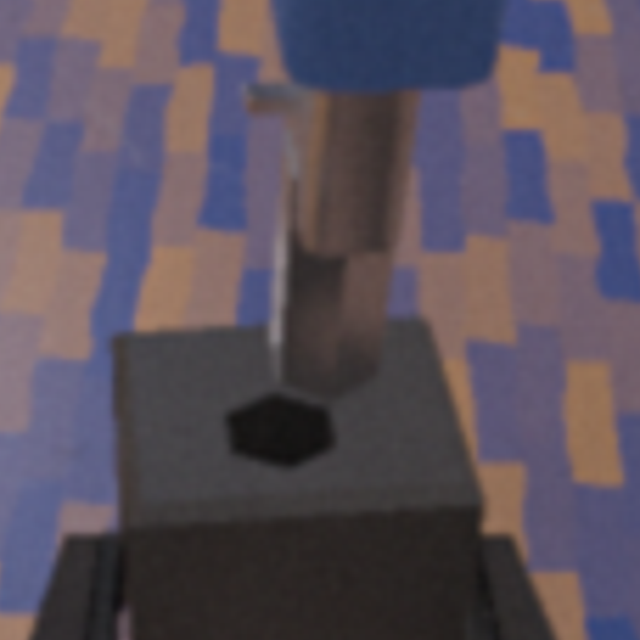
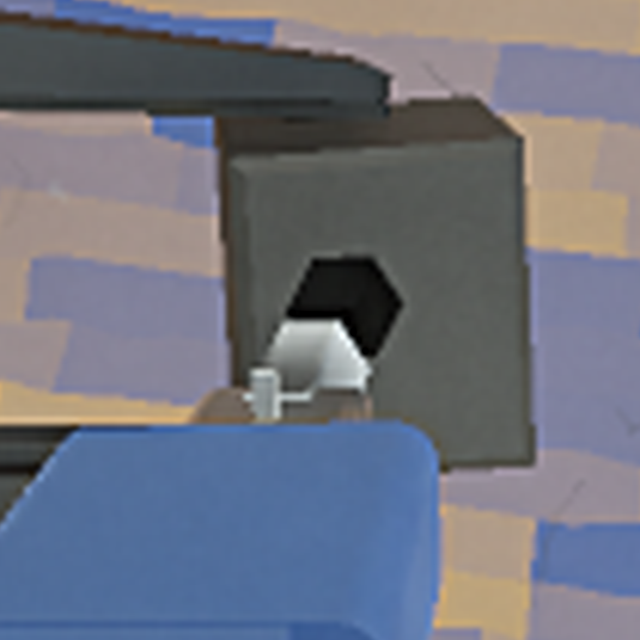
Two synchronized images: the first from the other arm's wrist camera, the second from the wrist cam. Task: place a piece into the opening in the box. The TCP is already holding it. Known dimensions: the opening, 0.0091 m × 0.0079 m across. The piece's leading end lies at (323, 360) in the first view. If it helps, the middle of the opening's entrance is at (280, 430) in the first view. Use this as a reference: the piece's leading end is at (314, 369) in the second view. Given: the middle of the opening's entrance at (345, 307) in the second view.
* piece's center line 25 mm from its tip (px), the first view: (351, 86)
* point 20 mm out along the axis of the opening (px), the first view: (287, 200)
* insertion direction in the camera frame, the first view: [-0.02, 0.74, 0.67]
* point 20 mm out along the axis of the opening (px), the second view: (375, 372)
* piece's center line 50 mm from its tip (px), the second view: (205, 609)
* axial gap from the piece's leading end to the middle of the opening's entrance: 8.9 mm
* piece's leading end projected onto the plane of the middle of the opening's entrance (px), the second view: (303, 340)
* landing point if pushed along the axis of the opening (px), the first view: (318, 457)
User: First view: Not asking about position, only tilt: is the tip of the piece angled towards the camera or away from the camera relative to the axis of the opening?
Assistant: away
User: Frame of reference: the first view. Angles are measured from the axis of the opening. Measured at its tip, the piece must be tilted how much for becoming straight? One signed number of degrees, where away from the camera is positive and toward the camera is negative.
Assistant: -12°
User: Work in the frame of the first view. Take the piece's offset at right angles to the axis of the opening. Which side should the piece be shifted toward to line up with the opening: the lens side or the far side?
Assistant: the far side
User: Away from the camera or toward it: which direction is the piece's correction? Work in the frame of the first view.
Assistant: Away from the camera.
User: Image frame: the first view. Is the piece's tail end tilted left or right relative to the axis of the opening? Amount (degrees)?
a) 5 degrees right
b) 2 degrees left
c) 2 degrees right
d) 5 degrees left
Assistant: c
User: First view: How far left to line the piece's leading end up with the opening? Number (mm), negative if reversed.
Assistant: 2.8
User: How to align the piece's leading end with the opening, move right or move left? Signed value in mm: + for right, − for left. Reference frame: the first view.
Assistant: -2.8
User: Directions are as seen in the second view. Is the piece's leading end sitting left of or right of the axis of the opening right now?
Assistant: left
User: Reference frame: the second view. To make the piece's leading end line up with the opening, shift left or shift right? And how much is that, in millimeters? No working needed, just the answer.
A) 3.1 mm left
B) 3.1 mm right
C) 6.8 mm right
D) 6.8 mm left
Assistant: B
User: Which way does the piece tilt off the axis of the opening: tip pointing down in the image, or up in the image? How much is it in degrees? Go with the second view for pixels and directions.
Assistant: up, 1 degree
